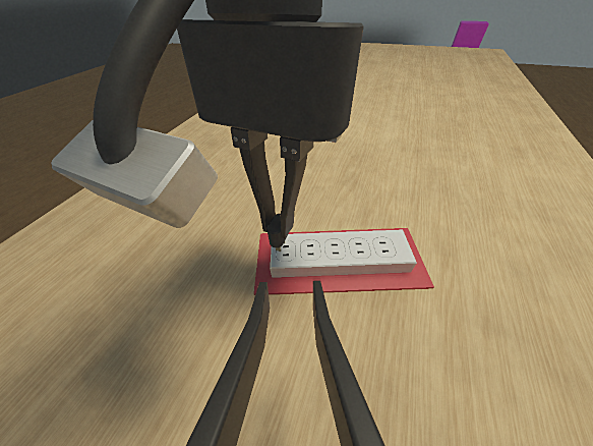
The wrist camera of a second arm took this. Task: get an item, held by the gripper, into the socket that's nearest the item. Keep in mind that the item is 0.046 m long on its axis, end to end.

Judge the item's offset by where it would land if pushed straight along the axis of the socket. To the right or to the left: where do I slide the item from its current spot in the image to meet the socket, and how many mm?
To the right, 6 mm
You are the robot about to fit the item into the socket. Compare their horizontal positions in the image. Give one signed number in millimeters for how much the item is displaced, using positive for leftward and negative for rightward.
+6 mm
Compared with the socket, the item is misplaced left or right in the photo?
Left
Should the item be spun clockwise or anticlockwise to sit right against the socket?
anticlockwise
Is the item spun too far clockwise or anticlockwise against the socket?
clockwise
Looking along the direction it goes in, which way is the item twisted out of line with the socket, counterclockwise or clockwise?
It's twisted 21.7° clockwise out of line.
